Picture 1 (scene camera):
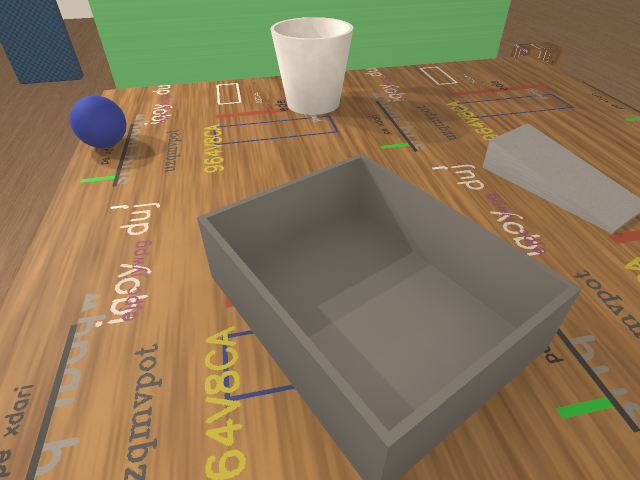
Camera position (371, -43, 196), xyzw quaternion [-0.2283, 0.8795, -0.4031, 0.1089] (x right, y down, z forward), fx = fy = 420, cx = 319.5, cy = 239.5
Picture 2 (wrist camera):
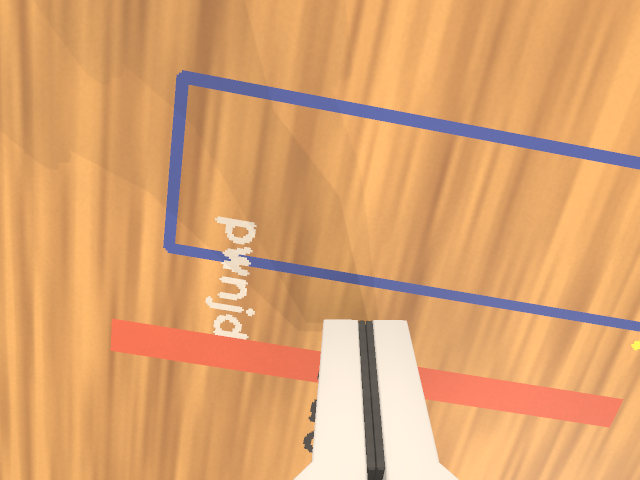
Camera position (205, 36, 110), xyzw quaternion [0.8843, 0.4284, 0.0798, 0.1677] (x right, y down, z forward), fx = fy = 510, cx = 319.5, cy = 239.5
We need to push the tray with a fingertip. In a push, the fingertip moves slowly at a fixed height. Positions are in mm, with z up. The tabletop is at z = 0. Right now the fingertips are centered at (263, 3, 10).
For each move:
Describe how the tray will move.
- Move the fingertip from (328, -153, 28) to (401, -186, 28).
It slides along with almost no turn.
